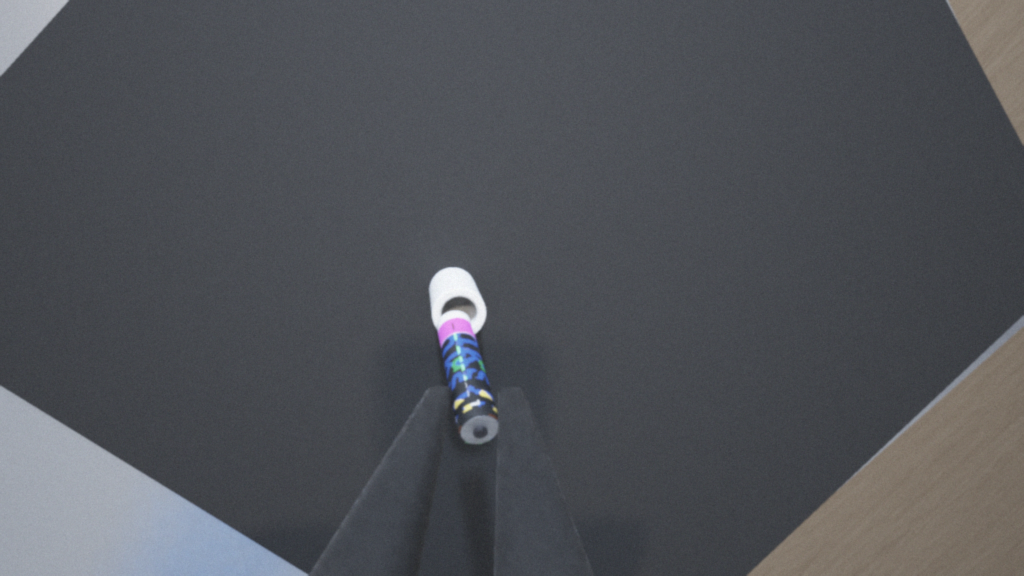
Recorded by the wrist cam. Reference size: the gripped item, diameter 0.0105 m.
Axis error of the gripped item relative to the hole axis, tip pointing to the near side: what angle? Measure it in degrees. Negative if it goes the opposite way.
18.7

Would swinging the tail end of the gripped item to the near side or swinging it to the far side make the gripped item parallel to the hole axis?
near side

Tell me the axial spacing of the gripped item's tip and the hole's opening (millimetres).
7.9 mm

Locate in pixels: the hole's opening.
[459, 314]

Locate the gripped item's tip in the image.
[453, 324]

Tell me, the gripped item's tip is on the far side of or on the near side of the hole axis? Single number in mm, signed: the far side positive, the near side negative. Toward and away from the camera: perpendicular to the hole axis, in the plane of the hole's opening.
0.0

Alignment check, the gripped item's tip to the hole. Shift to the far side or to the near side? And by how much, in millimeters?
0.0 mm

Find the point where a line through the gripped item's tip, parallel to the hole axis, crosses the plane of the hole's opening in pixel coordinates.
[452, 316]

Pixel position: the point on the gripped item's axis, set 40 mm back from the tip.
[477, 418]

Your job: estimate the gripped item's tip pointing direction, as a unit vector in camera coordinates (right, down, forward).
[-0.24, -0.54, 0.81]
